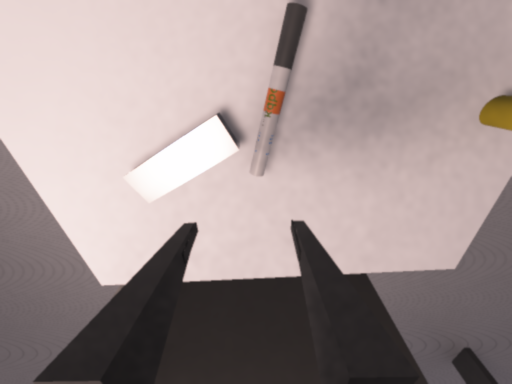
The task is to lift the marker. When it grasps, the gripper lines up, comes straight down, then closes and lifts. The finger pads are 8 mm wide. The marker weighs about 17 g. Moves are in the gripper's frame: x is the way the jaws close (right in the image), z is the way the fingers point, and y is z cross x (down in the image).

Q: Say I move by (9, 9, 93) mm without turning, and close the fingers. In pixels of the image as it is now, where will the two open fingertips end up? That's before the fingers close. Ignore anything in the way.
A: (228, 178) and (286, 176)

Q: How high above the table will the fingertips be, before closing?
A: 8 mm

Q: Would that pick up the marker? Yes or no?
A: No

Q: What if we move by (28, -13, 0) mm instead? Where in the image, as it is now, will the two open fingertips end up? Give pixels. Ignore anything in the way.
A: (236, 208) and (335, 206)

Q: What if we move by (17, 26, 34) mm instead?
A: (231, 225) and (302, 223)

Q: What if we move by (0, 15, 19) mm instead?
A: (206, 226) and (286, 224)

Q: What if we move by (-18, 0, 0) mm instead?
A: (171, 226) and (264, 224)

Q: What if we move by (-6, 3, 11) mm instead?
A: (193, 220) and (279, 218)

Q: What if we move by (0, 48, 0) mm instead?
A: (207, 273) and (287, 271)

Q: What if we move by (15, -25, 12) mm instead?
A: (218, 185) and (313, 183)

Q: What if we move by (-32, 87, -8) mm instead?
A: (175, 312) and (248, 311)
